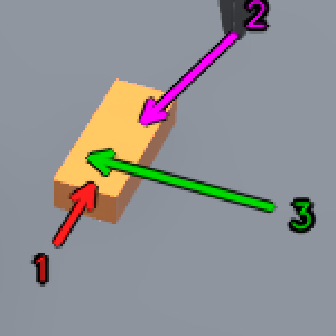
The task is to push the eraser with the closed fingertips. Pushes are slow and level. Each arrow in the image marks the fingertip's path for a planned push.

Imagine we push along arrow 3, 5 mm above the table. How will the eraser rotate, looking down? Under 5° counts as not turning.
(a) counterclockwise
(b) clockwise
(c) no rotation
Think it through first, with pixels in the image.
The push goes from (270, 207) to (91, 157).
In the image, it goes mostly left.
The center of mass is at (116, 150).
The push's line passes below the center of mass.
Pushing left, below the center of mass, turns it clockwise.
Answer: b
